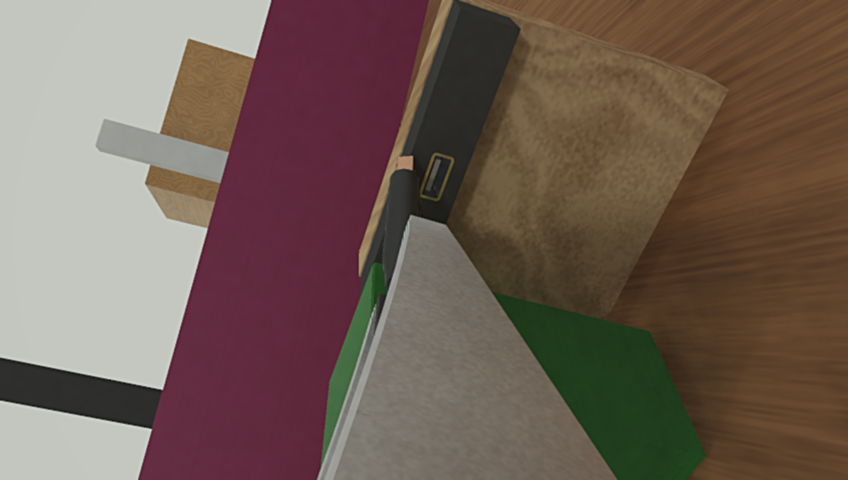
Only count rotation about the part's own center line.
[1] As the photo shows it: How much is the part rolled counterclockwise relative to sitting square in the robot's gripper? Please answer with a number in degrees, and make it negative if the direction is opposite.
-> 23
